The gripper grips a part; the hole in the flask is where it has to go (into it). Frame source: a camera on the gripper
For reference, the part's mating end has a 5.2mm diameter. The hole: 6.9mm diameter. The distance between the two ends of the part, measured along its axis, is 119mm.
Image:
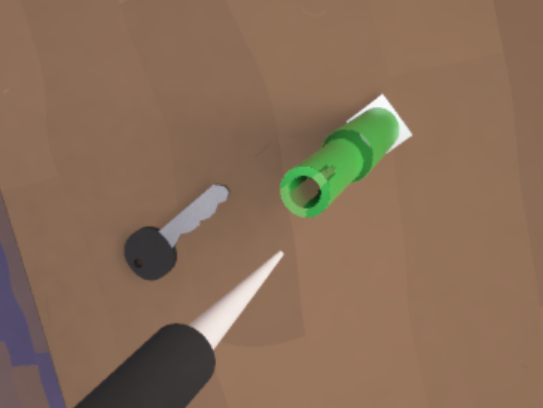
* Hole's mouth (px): (305, 192)
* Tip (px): (280, 253)
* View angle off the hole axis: 17°
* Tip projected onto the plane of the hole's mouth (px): (315, 216)
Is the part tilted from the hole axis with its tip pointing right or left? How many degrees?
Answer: 1° right
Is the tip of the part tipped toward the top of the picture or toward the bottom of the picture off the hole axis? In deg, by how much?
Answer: 3° up
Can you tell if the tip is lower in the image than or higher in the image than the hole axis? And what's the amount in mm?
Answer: 4.7 mm lower
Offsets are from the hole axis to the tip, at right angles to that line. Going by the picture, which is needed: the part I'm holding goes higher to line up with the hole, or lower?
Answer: higher
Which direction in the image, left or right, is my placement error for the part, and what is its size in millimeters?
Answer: Right, 3.1 mm
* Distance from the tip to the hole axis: 5.6 mm
